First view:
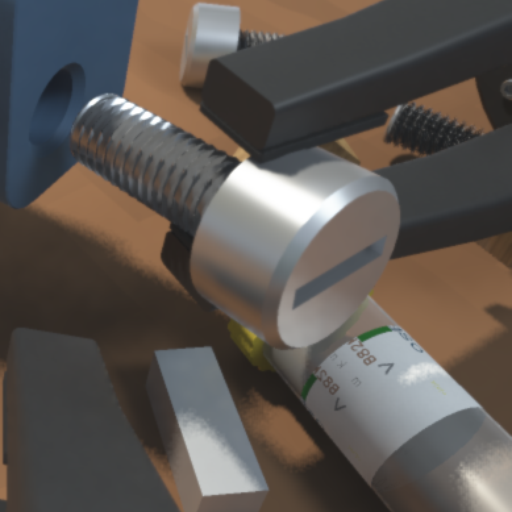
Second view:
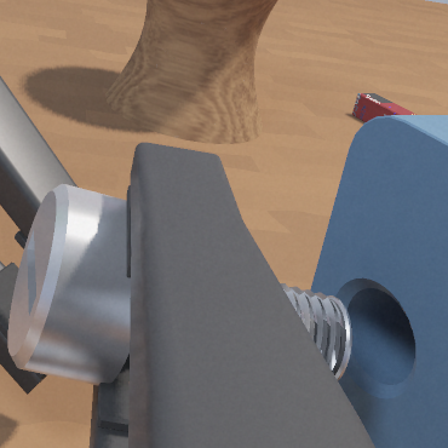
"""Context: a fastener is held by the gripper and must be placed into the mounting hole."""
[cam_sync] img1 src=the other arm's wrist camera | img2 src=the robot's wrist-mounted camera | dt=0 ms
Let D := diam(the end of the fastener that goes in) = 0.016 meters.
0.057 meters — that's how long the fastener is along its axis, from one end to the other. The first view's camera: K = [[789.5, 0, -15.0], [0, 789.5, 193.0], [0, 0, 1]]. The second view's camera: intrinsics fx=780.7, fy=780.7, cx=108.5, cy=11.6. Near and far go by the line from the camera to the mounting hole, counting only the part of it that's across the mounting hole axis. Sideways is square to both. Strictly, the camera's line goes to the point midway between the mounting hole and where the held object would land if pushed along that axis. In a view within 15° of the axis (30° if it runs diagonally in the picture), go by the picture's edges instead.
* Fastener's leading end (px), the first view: [97, 128]
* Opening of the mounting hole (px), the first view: [58, 111]
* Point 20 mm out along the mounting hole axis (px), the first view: [142, 147]
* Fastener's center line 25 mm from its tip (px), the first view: [187, 181]
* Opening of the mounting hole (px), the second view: [371, 337]
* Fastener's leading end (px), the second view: [330, 341]
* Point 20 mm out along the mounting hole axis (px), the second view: [288, 352]
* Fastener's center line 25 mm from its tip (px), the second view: [204, 311]
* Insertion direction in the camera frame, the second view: [0.88, 0.06, 0.46]
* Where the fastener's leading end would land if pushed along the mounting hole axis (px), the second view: [369, 334]
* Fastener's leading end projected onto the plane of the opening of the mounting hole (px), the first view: [57, 110]
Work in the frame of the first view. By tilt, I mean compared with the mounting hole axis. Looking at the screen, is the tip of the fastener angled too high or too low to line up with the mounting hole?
Too high
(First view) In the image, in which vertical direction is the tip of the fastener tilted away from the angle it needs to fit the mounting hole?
Up
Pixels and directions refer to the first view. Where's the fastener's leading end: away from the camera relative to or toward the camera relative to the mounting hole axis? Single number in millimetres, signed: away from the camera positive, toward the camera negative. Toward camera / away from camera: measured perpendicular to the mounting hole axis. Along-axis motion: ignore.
-1
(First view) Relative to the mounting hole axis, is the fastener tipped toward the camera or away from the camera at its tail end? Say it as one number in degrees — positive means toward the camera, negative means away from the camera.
21
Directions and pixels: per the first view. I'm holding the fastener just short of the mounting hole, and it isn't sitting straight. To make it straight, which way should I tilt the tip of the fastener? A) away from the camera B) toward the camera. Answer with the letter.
B
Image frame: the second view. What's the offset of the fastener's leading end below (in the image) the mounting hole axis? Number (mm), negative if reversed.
0
